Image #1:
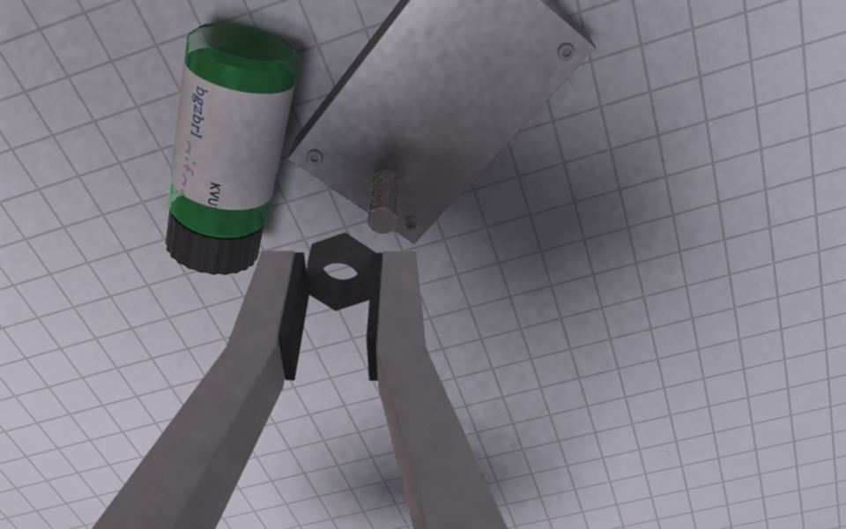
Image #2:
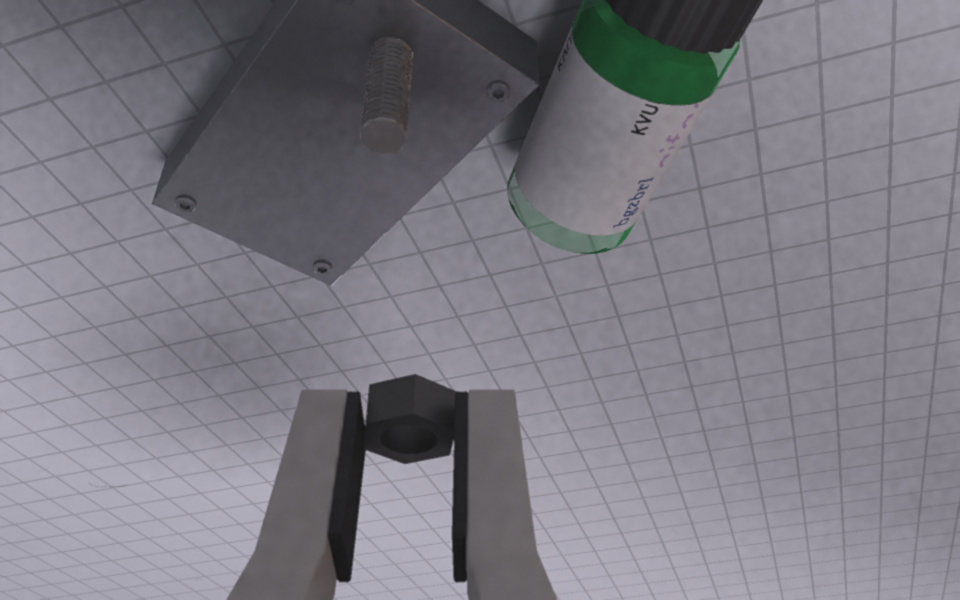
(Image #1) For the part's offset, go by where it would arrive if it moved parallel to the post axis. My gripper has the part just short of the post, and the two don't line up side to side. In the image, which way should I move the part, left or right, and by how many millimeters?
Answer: Right, 7.9 mm
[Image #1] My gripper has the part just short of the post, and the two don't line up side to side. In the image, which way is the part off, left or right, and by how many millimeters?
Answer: Left, 7.9 mm
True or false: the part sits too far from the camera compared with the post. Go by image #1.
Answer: False
